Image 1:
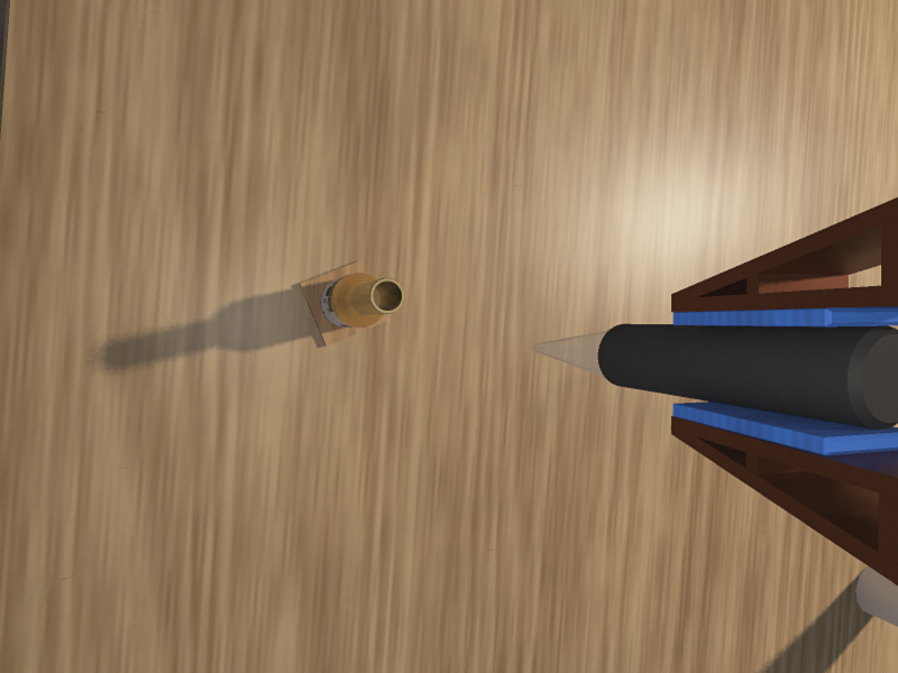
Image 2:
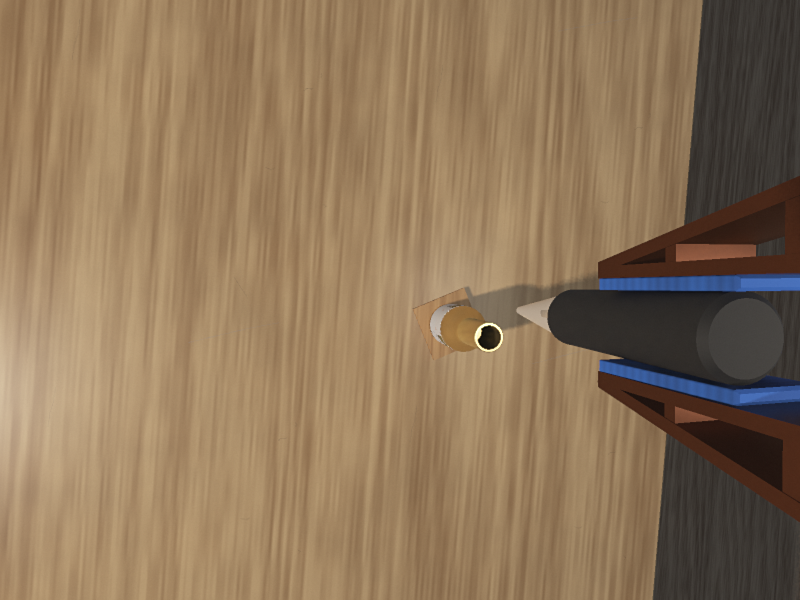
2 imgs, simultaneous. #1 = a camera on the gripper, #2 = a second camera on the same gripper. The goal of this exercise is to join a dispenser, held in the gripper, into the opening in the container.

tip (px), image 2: [519, 310]
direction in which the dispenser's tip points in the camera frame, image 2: [-0.11, -0.02, 0.99]
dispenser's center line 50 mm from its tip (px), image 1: [672, 359]
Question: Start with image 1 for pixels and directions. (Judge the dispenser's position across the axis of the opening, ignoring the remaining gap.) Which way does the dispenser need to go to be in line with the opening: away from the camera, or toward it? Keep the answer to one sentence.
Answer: It needs to go toward the camera.
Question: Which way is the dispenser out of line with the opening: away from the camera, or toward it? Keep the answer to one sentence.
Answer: It is out of line away from the camera.
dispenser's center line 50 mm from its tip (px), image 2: [604, 320]
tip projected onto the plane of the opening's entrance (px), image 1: [427, 338]
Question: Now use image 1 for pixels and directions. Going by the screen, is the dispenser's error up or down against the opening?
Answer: The error is down on the screen.
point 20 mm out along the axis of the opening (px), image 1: [401, 293]
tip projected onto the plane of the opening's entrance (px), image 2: [454, 302]
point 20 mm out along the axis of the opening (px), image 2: [502, 341]
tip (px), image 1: [536, 347]
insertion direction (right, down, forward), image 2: [-0.11, -0.02, 0.99]
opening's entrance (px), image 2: [489, 337]
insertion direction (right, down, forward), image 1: [-0.35, -0.03, 0.94]
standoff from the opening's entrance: 90 mm
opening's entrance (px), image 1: [387, 295]
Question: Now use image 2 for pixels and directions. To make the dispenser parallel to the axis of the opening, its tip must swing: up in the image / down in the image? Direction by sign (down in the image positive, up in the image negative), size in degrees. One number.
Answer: 0
